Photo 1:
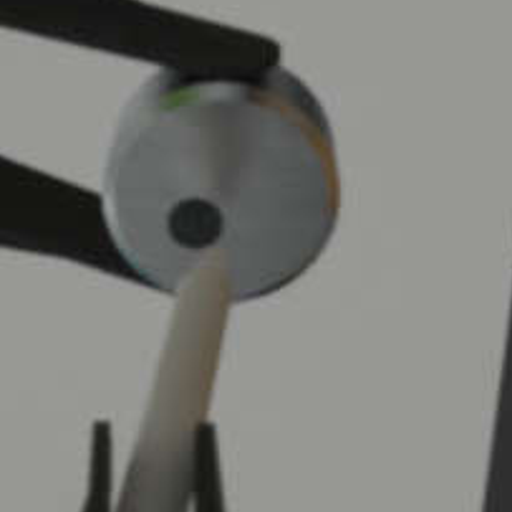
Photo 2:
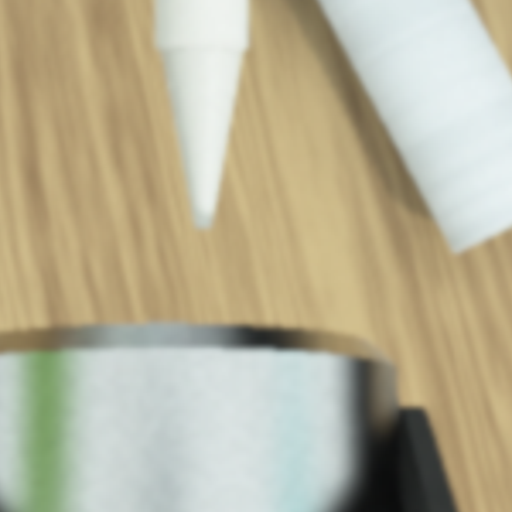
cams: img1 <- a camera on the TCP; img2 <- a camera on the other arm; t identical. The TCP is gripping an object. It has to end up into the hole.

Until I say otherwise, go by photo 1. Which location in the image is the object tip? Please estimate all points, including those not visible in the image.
(216, 246)

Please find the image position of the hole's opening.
(195, 223)

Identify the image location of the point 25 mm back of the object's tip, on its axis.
(199, 314)

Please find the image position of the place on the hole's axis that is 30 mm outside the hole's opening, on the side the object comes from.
(188, 301)

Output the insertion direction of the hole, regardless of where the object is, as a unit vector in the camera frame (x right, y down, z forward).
[0.07, -0.41, 0.91]

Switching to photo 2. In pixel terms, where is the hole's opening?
(214, 341)

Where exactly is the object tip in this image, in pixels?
(202, 227)

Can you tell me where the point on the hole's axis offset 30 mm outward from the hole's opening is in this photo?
(211, 20)

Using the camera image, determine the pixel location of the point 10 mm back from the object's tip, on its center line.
(202, 121)

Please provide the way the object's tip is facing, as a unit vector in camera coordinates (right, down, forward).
[0.00, 0.99, -0.16]

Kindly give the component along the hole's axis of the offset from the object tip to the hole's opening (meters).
0.0110 m

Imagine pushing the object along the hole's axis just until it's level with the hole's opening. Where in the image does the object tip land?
(203, 345)

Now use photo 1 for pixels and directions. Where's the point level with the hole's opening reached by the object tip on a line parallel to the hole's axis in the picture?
(217, 220)

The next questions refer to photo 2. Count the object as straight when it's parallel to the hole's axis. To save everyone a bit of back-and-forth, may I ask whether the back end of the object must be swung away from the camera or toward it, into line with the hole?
Away

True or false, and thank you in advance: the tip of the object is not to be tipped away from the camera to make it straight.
True

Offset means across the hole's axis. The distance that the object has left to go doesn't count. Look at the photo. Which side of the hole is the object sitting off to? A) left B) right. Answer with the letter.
A

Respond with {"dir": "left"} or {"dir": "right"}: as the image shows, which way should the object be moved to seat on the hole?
{"dir": "right"}

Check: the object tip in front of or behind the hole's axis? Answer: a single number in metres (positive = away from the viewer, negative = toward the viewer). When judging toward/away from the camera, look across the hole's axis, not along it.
0.0040

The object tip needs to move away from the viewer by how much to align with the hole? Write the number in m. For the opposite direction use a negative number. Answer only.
-0.0040

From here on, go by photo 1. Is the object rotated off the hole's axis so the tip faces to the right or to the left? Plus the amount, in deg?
right, 5°
